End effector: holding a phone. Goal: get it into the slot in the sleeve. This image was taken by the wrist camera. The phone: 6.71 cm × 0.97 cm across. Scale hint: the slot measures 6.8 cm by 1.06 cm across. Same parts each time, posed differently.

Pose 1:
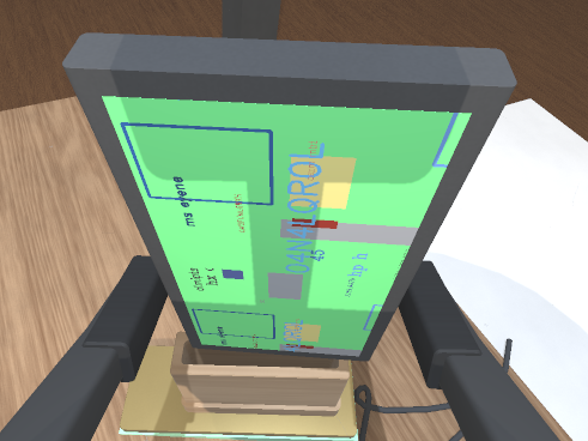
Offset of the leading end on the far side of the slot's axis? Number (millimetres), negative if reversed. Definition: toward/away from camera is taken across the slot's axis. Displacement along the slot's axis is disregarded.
-5

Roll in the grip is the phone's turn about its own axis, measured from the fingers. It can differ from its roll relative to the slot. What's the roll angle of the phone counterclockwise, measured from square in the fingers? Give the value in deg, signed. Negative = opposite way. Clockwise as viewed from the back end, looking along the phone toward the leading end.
-3
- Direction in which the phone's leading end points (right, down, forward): [0.01, 0.60, 0.80]

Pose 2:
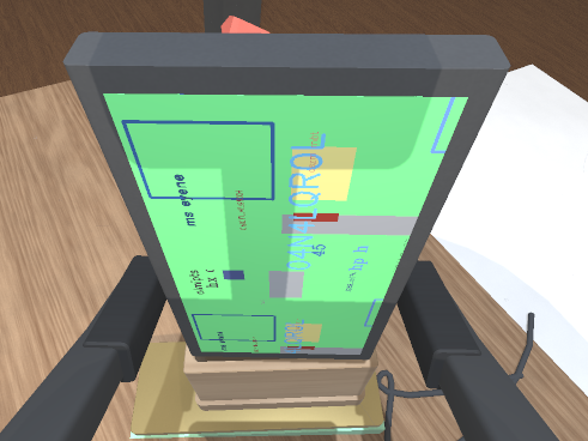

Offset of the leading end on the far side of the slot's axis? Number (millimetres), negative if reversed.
-3

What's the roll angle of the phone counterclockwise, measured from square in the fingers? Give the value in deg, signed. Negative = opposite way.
0
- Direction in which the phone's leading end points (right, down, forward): [0.00, 0.62, 0.78]

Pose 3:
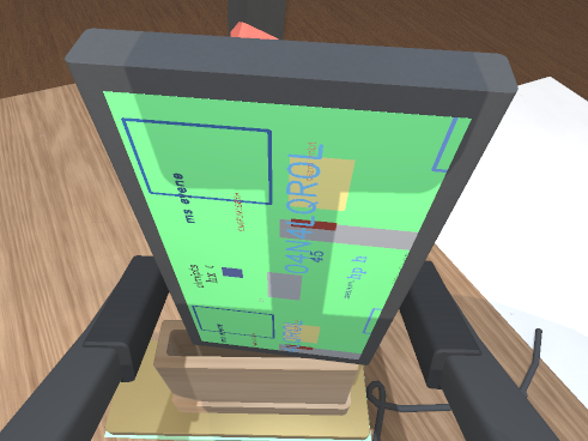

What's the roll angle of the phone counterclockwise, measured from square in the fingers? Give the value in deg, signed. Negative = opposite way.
-6
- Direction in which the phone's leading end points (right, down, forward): [0.01, 0.60, 0.80]

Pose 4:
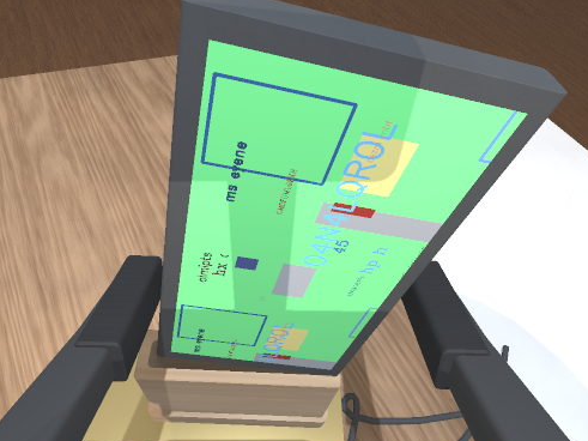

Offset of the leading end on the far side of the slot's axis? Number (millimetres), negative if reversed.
-1

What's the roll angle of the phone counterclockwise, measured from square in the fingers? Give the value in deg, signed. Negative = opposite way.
1
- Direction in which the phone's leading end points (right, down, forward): [-0.23, 0.67, 0.70]

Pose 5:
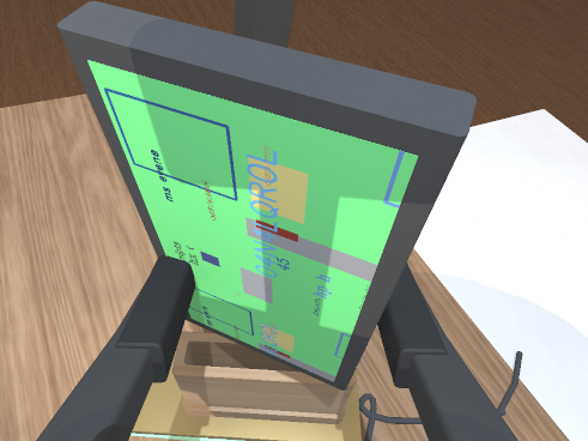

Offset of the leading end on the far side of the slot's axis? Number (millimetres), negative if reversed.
-3

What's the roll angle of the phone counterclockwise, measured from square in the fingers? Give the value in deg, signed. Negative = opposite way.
-23
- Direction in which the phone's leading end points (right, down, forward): [0.01, 0.60, 0.80]

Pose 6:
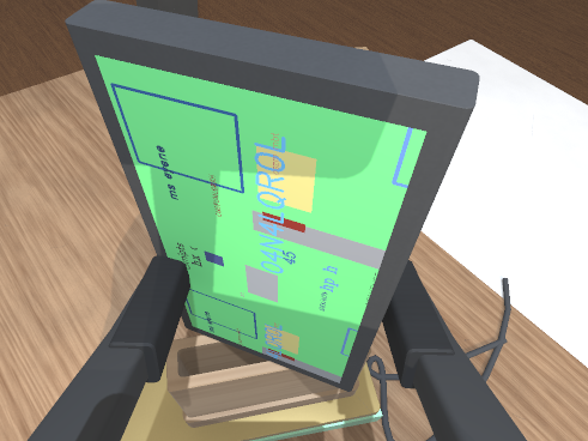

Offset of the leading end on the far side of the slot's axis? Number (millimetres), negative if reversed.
0

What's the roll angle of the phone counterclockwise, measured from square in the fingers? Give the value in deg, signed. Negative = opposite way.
-20
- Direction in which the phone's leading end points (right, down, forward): [0.01, 0.63, 0.77]

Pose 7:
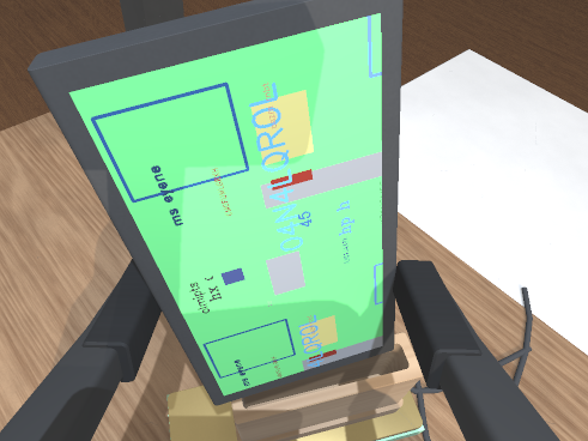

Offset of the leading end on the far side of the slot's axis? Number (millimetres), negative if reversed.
-5

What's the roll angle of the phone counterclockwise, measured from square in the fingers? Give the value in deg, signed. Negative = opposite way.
15
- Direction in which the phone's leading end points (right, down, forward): [0.17, 0.75, 0.64]

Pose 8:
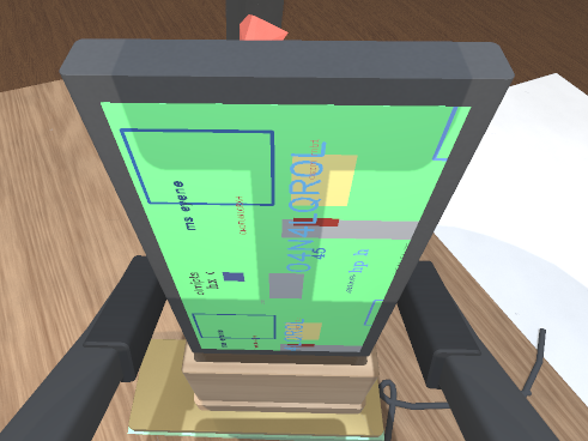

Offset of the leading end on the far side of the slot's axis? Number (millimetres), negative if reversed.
0

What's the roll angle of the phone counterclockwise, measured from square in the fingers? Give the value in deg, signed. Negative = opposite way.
0
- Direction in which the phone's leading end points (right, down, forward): [0.01, 0.60, 0.80]
